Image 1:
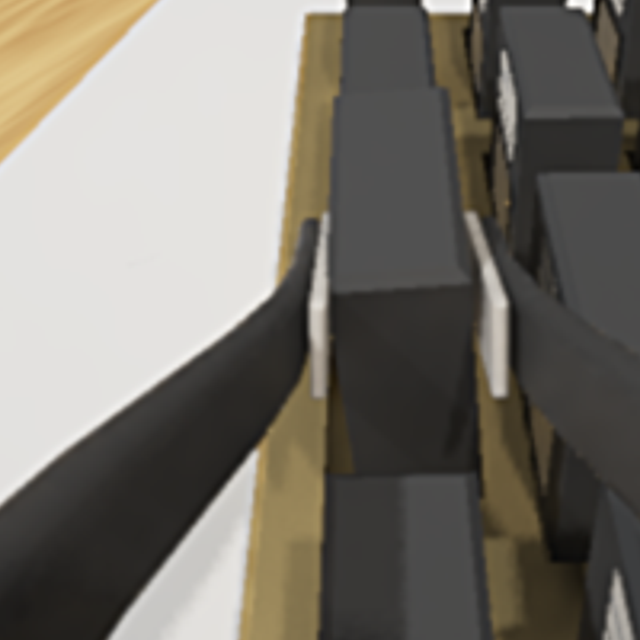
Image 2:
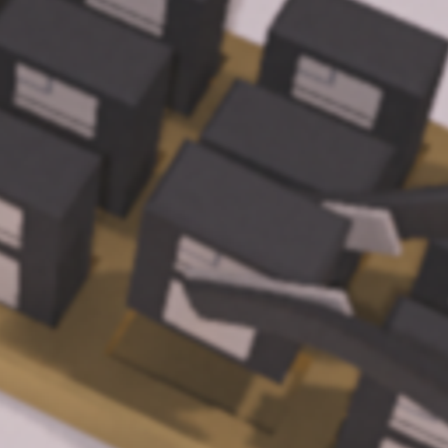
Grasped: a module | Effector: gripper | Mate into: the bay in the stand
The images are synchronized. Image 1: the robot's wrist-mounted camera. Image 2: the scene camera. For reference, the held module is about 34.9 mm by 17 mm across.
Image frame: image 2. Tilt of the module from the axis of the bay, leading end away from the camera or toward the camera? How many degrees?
away, 6 deg
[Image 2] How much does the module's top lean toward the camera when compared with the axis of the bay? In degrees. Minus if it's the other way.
6
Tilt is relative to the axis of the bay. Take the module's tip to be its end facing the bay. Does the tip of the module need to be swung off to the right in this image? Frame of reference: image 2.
Yes.
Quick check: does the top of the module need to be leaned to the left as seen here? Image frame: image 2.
Yes.
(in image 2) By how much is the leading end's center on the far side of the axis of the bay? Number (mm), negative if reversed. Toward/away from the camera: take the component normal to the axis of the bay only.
3.9
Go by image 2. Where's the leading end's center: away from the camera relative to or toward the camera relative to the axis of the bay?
away
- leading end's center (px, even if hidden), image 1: (417, 393)
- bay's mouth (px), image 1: (390, 439)
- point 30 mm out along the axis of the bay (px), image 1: (393, 298)
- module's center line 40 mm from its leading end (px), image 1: (396, 202)
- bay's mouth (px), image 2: (208, 356)
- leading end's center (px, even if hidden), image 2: (220, 315)
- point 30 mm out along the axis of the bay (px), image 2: (224, 277)
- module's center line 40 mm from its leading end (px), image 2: (246, 224)
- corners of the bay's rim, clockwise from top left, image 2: (147, 279), (314, 358), (272, 435), (102, 353)
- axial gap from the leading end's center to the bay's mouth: 9.8 mm
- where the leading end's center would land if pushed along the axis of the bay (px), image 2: (215, 340)
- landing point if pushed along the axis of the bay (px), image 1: (416, 437)
